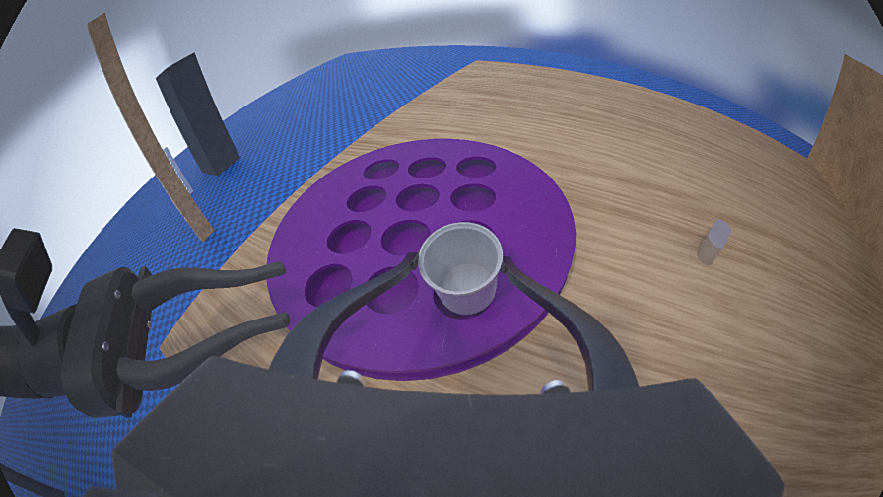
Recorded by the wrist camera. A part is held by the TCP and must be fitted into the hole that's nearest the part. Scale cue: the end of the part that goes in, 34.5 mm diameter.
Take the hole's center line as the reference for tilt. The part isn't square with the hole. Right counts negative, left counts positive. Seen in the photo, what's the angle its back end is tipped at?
4°
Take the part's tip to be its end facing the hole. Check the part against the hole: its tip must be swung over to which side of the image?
Left
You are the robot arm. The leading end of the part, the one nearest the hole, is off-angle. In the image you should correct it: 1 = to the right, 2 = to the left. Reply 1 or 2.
2
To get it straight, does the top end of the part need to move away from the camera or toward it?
Away
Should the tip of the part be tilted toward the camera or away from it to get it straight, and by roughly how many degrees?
Toward the camera, 8°
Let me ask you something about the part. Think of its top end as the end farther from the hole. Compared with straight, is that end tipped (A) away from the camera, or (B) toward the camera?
B
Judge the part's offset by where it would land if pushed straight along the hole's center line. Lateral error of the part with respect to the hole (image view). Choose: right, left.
Right
